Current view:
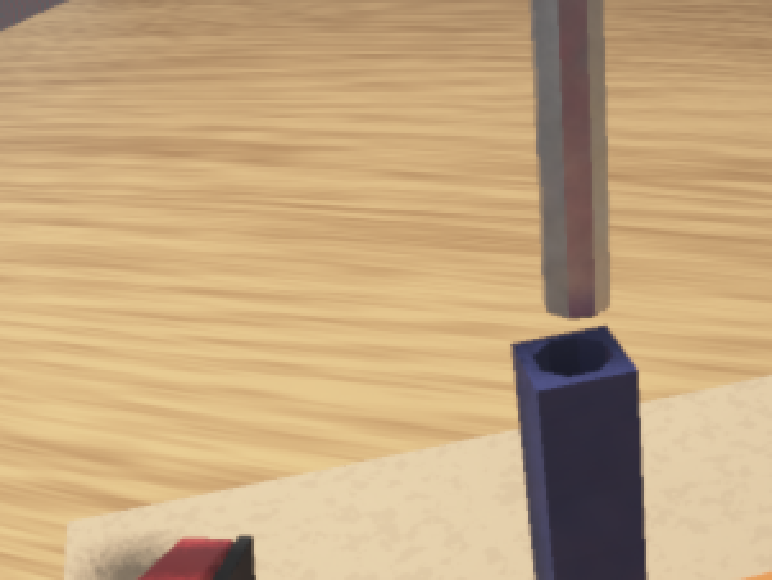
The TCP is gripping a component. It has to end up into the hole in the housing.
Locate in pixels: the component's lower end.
(576, 307)
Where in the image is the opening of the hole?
(573, 356)
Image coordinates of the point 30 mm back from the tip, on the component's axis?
(568, 44)
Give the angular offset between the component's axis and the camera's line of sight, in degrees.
66°
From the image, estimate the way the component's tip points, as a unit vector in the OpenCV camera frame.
[0.05, 0.89, 0.46]
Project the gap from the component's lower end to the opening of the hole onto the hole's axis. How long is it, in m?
0.0028 m
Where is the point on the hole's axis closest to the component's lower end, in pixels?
(571, 333)
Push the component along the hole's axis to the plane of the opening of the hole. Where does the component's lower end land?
(578, 329)
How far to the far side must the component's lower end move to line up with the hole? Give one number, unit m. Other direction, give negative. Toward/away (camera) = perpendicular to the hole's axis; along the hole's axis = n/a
-0.0062
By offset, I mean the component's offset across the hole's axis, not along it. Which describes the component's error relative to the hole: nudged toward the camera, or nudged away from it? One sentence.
It's nudged away from the camera.
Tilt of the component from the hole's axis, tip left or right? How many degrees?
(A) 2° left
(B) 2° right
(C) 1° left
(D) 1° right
A
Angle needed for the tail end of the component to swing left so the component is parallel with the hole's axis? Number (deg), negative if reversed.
+2
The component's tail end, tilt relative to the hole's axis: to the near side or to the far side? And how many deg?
Far side, 2°
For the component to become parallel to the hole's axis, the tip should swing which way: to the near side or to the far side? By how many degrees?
Far side, 2°
